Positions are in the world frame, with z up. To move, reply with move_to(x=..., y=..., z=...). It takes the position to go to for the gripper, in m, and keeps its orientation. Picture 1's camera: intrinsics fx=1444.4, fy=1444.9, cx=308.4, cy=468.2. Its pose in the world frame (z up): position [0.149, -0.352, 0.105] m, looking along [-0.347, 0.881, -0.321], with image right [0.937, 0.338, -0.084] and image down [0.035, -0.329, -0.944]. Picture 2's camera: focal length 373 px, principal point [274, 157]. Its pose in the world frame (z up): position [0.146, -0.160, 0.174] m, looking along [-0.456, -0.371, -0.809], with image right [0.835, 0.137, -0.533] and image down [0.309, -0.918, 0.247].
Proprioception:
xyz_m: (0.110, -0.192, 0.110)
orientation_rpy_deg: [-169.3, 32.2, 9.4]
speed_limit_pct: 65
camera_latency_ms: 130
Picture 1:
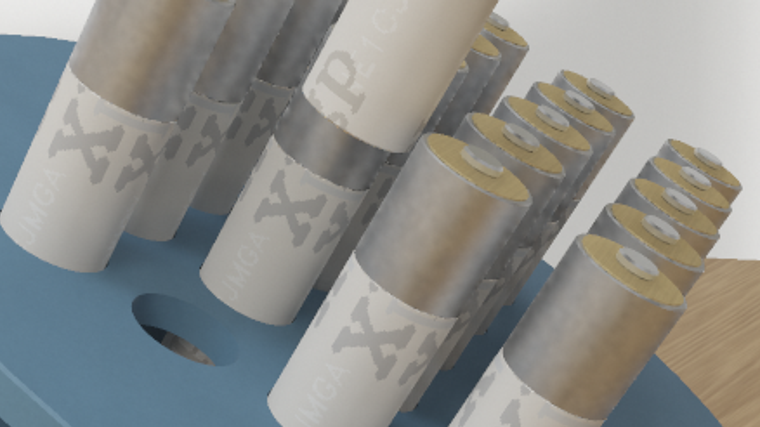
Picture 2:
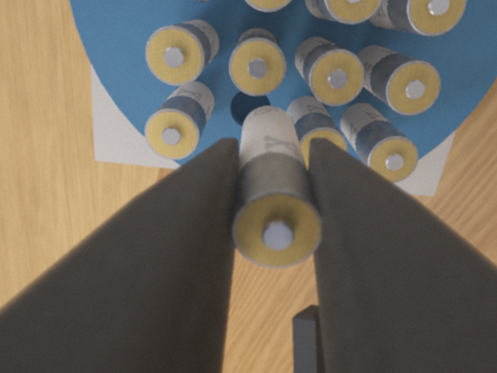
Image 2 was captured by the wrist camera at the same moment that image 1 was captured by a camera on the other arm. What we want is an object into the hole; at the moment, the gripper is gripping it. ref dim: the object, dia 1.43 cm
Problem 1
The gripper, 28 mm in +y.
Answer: move_to(x=0.110, y=-0.164, z=0.110)
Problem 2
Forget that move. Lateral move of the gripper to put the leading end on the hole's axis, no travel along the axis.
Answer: move_to(x=0.106, y=-0.195, z=0.113)
